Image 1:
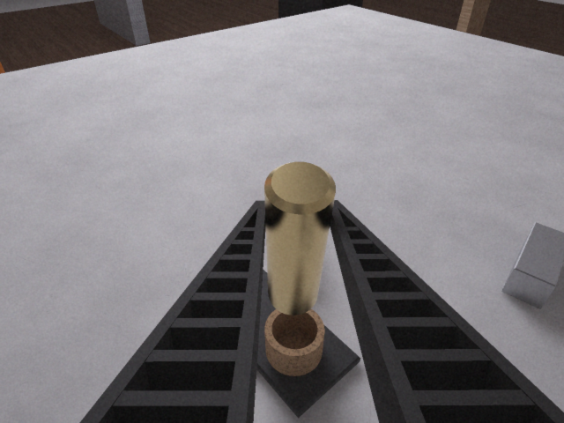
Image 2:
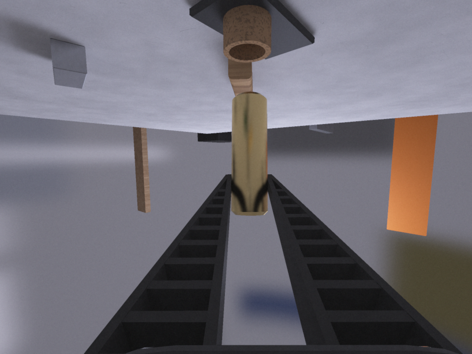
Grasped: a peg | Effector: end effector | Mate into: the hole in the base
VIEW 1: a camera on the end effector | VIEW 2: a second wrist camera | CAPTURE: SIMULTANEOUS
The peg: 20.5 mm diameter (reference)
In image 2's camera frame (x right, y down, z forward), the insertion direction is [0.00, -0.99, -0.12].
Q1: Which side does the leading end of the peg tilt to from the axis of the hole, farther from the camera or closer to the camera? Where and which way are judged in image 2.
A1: Farther
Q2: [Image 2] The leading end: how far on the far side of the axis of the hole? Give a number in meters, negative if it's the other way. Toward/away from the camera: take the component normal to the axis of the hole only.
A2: -0.001
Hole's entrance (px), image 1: (294, 328)
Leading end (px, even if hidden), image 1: (292, 294)
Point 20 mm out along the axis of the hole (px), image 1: (295, 300)
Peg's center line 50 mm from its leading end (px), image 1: (297, 219)
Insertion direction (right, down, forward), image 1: [0.01, 0.78, 0.63]
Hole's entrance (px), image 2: (247, 52)
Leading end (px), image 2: (249, 98)
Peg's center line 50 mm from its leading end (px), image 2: (249, 183)
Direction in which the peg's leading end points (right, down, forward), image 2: [0.00, -1.00, 0.08]
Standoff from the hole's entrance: 0.026 m
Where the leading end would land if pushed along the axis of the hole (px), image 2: (249, 51)
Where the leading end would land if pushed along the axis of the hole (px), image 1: (291, 330)
